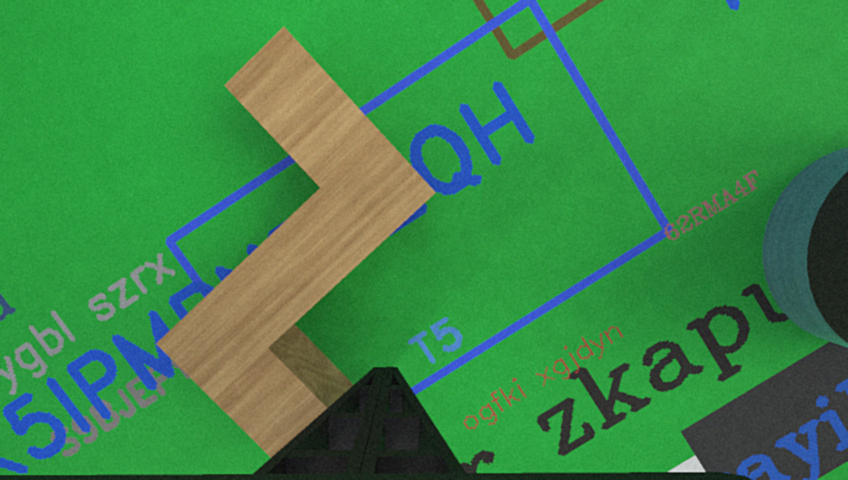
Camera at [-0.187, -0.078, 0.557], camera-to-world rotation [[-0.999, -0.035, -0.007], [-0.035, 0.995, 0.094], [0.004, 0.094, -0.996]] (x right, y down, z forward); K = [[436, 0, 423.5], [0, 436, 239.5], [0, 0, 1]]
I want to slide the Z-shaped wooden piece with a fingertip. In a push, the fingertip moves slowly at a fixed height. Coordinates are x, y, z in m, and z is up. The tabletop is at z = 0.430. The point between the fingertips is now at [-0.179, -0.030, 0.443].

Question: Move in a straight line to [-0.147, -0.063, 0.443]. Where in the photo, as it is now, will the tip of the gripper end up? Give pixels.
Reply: [267, 251]

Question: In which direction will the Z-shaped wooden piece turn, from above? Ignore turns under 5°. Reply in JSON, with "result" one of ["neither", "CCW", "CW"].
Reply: {"result": "CW"}

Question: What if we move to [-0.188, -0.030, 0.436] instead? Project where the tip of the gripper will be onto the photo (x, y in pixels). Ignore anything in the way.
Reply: [418, 368]
